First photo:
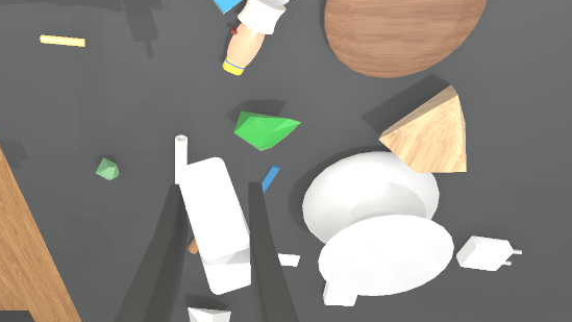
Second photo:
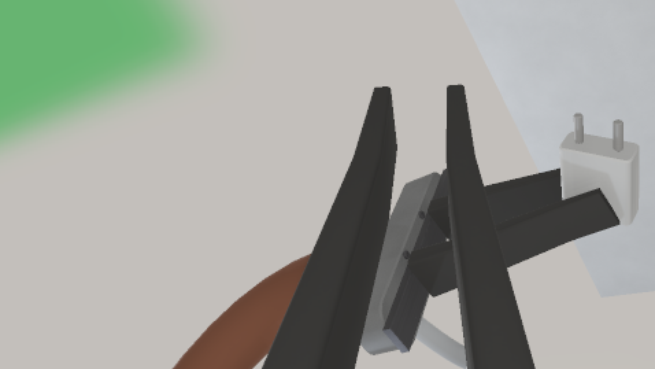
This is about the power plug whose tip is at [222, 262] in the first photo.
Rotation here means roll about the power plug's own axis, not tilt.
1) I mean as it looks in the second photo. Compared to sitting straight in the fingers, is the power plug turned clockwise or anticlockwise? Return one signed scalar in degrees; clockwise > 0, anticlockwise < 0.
17.4
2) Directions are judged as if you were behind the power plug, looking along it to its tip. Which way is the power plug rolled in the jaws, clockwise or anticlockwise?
Anticlockwise
